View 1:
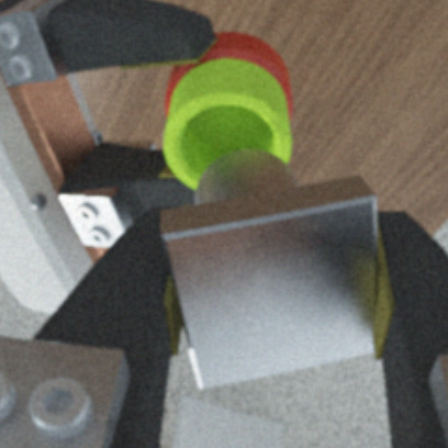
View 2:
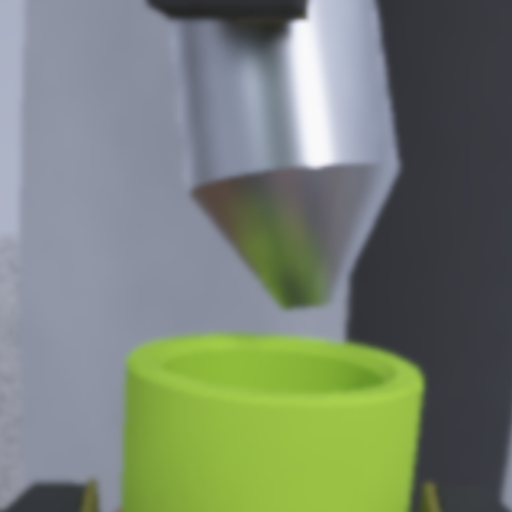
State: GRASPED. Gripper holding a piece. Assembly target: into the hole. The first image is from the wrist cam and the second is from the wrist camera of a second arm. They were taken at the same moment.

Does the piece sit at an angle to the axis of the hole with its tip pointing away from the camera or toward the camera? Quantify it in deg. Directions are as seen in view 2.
toward, 10°

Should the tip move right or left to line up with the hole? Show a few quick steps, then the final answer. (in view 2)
Tip at [307, 308], hole at [274, 361]
Gap along the axis ≈ 4.6 mm
Pushed straight in, it lands at [303, 359]
Its miss has a component of 28.8 px right
Scale that way ≈ 11.49 px/mm
Offset = 28.8 / 11.49 = 2.5 mm
=> left

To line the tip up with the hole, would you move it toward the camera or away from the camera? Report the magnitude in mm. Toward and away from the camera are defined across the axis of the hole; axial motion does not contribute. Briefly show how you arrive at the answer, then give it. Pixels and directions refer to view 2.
View 2: tip at [307, 308], hole at [274, 361]
View 1: tip at [238, 171], hole at [227, 148]
Let g be the gap along the axis, d the offset away from view 2's camera, and s the offset to the right in view 2
s ≈ 2.5 mm
In view 2 it looks 4.9 mm out along the axis: 0.98 g + 0.22 d = 4.9
In view 1 it looks 2.3 mm across the axis (right is positive): 0.97 d + 0.22 s = 2.3
Solving: g = 4.6 mm, d = 1.8 mm
=> toward, 1.8 mm
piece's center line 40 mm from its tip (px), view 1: [278, 293]
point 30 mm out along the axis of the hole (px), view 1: [225, 256]
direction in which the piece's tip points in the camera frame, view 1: [-0.18, -0.35, 0.92]
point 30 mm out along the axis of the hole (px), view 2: [297, 12]
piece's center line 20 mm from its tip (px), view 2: [281, 85]
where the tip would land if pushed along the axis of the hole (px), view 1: [238, 157]

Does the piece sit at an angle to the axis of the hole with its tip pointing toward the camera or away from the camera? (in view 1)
away
